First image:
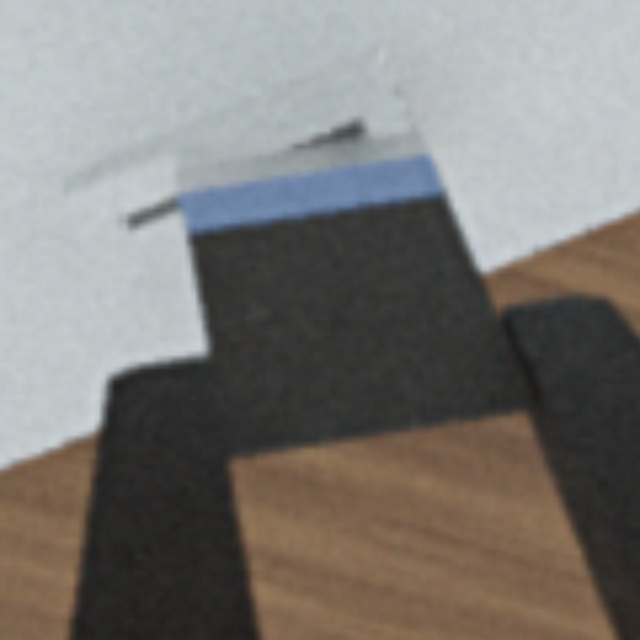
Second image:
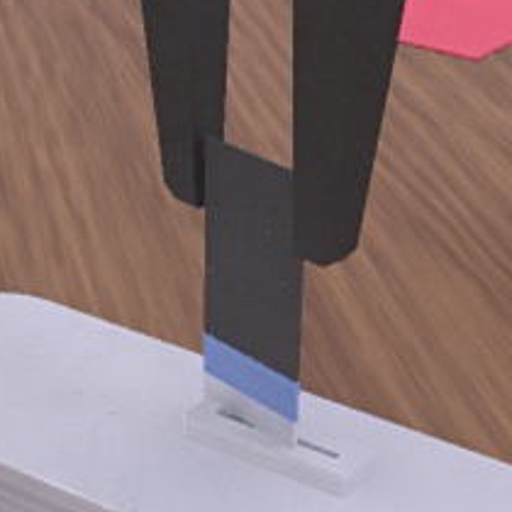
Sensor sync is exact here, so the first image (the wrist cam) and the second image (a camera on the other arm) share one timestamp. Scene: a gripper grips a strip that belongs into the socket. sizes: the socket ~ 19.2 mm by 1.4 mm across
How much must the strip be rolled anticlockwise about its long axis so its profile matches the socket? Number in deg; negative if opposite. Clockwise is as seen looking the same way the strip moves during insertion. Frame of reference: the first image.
+15

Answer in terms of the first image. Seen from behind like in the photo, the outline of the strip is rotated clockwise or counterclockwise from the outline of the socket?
clockwise

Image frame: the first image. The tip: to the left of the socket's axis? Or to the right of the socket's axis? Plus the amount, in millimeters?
right, 4 mm

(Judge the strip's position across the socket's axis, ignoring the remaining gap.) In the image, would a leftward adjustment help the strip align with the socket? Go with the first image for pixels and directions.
Yes

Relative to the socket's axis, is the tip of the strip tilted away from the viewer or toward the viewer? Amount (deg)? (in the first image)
away, 1 deg

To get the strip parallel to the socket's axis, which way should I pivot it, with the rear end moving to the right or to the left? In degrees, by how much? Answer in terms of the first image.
left, 1 deg
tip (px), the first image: (298, 154)
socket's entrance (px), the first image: (244, 177)
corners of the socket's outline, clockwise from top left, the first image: (122, 219), (360, 121), (366, 136), (129, 233)
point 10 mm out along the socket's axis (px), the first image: (257, 243)
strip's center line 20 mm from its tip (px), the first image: (338, 284)
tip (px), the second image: (248, 420)
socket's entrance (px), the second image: (277, 432)
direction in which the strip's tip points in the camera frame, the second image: [0.01, 0.83, 0.56]
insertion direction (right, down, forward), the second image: [-0.02, 0.82, 0.57]
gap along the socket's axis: 0 mm
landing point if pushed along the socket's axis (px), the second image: (248, 422)
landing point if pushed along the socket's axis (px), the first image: (298, 151)
